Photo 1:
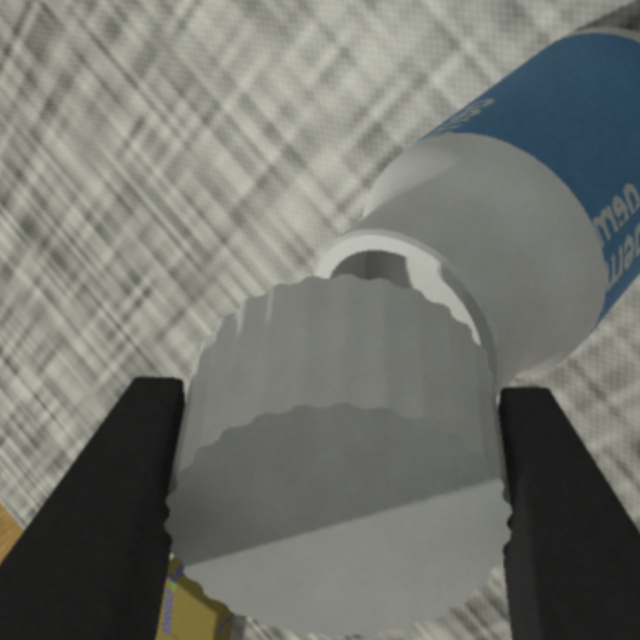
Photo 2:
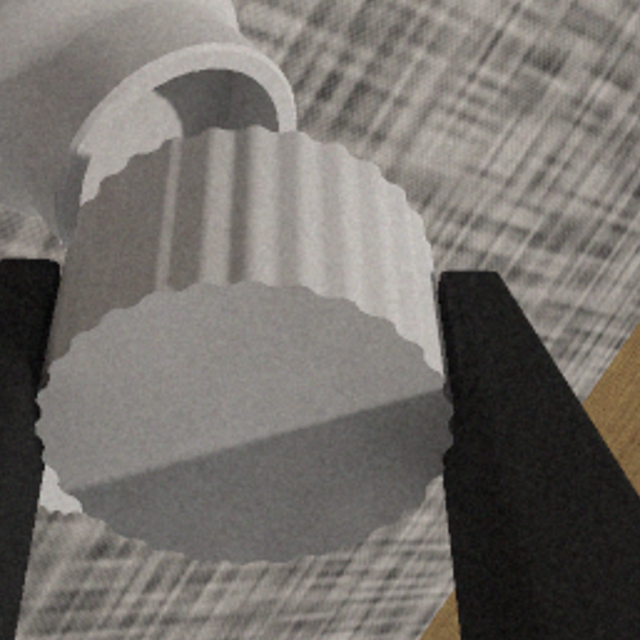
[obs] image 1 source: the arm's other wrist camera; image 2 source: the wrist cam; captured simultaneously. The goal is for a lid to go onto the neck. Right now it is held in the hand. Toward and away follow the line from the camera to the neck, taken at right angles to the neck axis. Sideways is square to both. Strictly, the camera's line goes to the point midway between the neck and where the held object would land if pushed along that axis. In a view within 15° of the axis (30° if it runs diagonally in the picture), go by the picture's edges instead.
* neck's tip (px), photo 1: [400, 332]
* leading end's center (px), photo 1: [342, 395]
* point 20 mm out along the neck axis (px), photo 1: [326, 403]
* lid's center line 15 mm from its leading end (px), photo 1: [340, 473]
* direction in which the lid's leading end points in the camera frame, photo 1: [0.00, -0.57, 0.82]
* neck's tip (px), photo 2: [184, 168]
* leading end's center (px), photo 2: [249, 273]
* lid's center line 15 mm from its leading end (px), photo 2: [247, 366]
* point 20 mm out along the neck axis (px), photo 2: [270, 258]
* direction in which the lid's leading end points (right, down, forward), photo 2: [0.00, -0.57, 0.82]
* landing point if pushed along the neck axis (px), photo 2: [169, 186]
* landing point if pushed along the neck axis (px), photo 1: [413, 328]

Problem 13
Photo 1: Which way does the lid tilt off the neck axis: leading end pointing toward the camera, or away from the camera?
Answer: away

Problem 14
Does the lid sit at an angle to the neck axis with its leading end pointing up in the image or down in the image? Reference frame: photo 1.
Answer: up

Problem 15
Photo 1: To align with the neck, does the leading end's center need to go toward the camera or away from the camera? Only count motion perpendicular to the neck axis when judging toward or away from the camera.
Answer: away

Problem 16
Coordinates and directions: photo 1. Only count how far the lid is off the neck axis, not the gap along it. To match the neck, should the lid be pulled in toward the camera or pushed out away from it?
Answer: Pushed out
